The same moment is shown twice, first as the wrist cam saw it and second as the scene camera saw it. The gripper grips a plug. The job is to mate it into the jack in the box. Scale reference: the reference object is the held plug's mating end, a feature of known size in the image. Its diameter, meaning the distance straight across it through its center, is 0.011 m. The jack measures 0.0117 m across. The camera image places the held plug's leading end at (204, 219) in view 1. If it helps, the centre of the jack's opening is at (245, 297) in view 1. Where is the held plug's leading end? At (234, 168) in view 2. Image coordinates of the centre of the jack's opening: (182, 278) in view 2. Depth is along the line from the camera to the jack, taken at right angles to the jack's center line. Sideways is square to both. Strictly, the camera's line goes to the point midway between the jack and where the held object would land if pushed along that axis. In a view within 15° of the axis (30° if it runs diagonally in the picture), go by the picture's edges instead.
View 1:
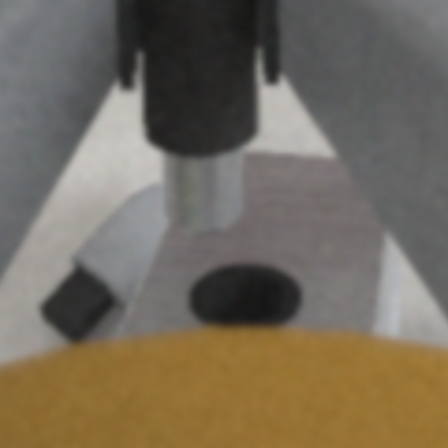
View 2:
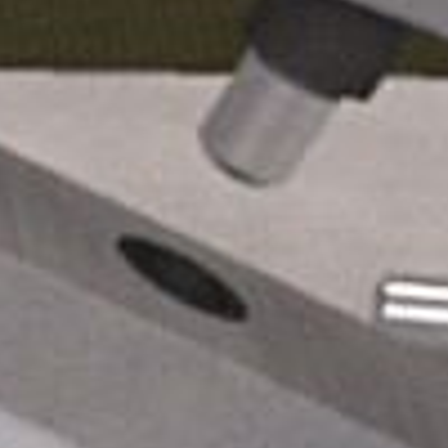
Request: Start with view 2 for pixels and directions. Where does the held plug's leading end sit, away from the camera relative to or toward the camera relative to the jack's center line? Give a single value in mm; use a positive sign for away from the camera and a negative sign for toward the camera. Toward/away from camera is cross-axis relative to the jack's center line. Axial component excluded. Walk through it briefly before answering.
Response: View 2: tip at (234, 168), jack at (182, 278)
View 1: tip at (204, 219), jack at (245, 297)
Let g be the gap along the axis, d the offset away from view 2's camera, and s the offset to the right in view 2
s ≈ -1.8 mm
In view 2 it looks 12.9 mm out along the axis: 0.96 g + 0.29 d = 12.9
In view 1 it looks -5.5 mm across the axis (right is positive): -0.87 d + 0.49 s = -5.5
Solving: g = 11.8 mm, d = 5.3 mm
Answer: 5.3

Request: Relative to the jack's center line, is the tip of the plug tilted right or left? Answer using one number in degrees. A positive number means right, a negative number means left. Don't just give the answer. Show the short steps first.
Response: Tip at (234, 168)
20 mm back along its center line: (336, 14)
If it were straight, that would be at (336, 14)
The difference has a component of 0.0 px right
At about 9.66 px/mm, that's 0.0 / 9.66 = 0.0 mm
Its tail end leans asin(0.0 / 20) = 0° that way
Answer: 0

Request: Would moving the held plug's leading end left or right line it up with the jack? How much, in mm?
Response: 1.8 mm right

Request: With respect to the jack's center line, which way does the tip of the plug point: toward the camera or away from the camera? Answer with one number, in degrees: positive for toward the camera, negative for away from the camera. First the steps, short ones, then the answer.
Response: If it were straight, the plug would be seen about 75° from end-on
It's seen about 75° from end-on
Its tail end leans 75 - 75 = 0°
Answer: 0
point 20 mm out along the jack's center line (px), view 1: (242, 170)
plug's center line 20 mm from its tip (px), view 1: (200, 88)
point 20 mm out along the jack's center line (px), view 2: (283, 126)
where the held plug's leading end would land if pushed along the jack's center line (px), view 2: (175, 258)
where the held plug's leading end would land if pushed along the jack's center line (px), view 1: (206, 294)
